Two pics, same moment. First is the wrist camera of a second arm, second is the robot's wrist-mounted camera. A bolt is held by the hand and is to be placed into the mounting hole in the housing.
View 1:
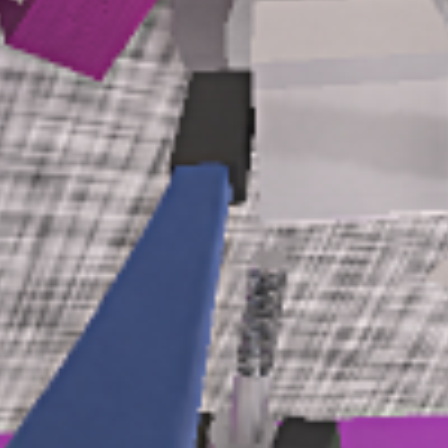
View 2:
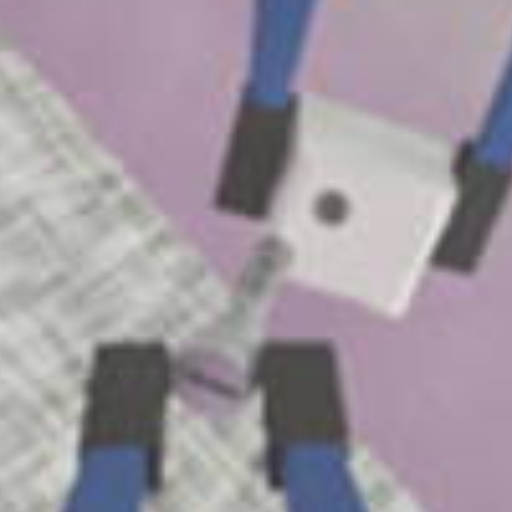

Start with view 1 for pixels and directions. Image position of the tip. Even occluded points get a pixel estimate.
(270, 259)

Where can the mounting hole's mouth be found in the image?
(320, 198)

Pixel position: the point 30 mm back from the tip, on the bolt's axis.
(246, 419)

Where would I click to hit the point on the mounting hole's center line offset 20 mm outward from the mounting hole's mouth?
(324, 319)

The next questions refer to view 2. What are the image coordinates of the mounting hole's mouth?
(332, 208)

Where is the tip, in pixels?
(275, 251)

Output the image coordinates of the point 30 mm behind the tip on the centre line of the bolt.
(225, 351)

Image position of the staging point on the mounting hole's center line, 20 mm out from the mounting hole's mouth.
(332, 266)

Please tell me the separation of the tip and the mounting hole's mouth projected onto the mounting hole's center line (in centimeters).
1.2 cm

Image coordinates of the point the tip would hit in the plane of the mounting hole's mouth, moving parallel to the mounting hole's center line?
(278, 217)

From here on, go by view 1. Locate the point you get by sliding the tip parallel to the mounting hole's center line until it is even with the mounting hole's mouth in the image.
(266, 187)

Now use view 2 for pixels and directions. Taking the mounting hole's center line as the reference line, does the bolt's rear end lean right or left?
left

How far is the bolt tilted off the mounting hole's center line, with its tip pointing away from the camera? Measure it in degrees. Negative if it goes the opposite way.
0

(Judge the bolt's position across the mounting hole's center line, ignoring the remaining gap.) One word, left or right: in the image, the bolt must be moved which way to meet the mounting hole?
right

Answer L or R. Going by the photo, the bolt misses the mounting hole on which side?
L

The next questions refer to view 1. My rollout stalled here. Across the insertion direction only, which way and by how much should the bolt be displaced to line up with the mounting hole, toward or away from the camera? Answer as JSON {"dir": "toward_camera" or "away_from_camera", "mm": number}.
{"dir": "toward_camera", "mm": 4}

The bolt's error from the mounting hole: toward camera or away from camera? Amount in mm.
Away from camera, 4 mm.
